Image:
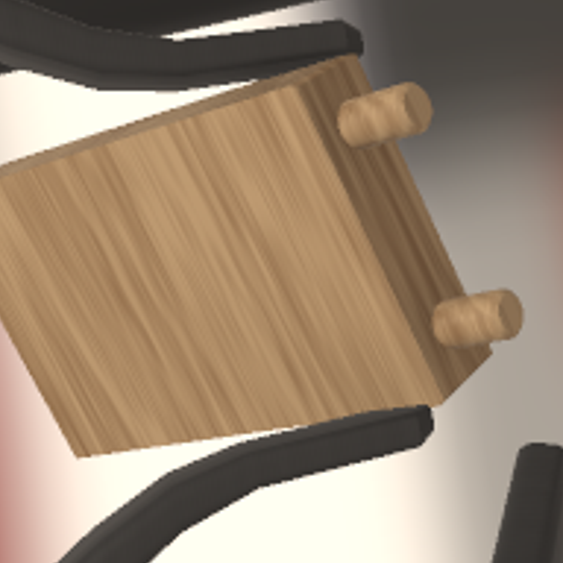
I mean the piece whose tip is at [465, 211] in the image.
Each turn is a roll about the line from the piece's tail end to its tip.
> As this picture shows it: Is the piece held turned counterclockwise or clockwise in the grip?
counterclockwise

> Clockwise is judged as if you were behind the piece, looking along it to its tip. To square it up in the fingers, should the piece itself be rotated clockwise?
no

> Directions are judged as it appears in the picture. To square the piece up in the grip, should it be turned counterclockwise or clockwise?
clockwise

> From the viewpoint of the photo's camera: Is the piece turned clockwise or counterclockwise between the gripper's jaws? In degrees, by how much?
19° counterclockwise
